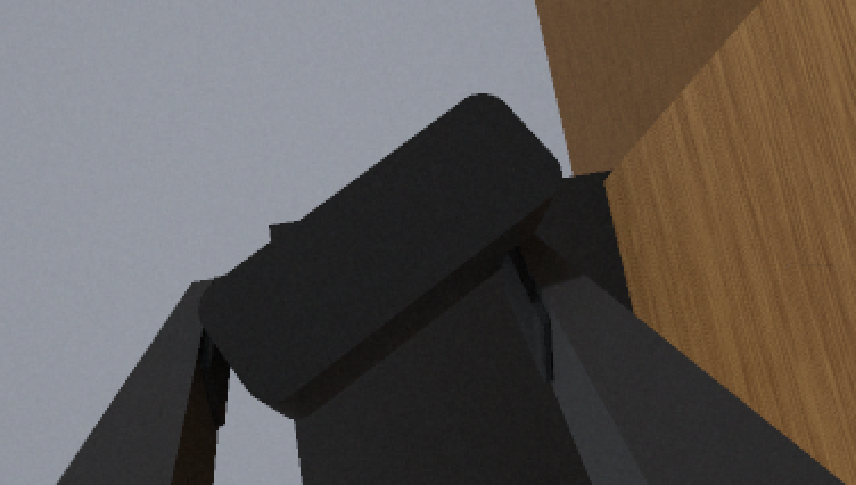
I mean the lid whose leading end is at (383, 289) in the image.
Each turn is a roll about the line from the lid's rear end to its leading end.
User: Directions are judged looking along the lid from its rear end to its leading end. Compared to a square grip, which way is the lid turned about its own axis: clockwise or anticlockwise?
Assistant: Anticlockwise
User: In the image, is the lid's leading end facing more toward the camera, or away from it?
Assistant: Away
